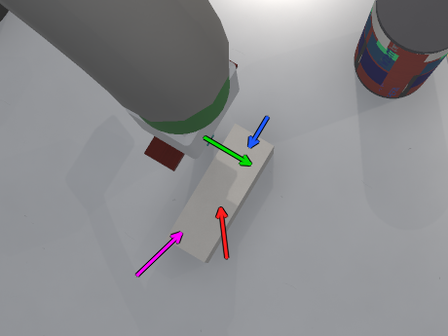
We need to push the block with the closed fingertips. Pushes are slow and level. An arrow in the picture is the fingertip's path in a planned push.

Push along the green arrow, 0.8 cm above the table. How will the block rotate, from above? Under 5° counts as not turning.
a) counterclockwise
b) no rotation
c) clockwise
c
